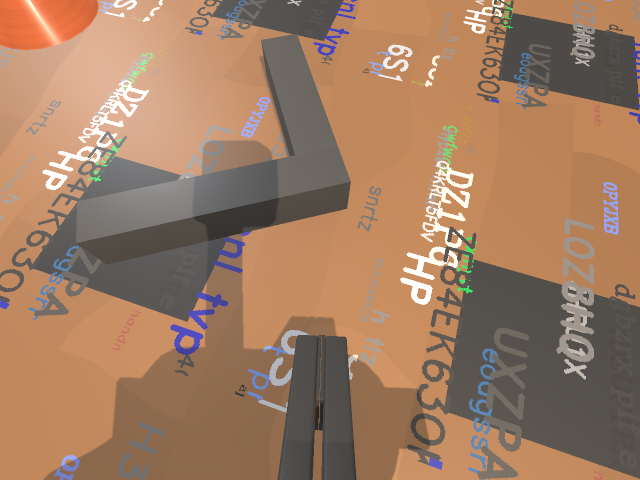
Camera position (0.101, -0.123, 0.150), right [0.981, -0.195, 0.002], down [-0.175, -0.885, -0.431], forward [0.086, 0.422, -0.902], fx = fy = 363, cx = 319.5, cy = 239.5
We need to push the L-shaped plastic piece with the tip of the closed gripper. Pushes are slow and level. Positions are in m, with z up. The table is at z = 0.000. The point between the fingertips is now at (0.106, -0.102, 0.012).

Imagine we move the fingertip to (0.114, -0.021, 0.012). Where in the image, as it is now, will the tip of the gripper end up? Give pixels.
(302, 167)

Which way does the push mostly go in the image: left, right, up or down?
up

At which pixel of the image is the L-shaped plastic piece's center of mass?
(256, 160)

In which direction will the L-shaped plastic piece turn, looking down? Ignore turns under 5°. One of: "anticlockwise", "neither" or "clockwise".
anticlockwise
